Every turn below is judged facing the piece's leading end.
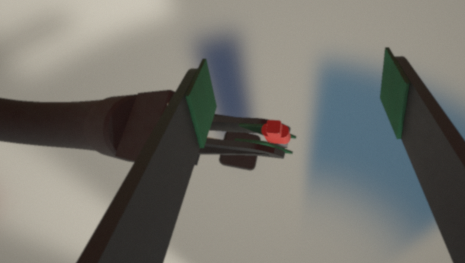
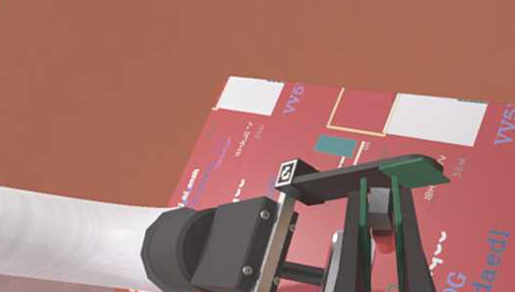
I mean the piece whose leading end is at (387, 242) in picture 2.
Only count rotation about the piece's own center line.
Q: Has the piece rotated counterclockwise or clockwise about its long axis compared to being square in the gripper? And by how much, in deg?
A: Counterclockwise, 8°

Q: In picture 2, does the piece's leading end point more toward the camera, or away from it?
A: Away

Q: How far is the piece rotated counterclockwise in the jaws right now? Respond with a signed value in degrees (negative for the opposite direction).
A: 8
